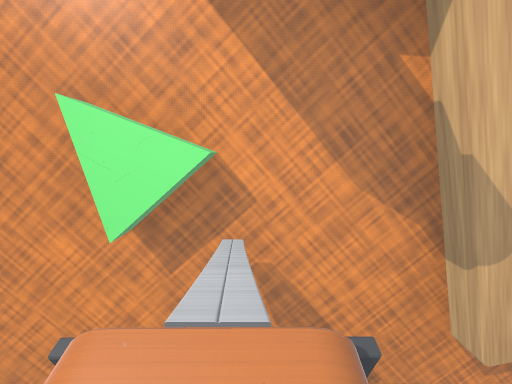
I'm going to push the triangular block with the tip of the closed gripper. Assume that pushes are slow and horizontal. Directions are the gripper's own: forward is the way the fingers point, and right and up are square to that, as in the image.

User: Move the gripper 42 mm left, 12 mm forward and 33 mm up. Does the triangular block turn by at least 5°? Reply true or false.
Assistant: false

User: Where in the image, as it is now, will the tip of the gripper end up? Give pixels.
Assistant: (151, 179)

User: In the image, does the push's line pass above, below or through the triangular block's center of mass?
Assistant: Through it
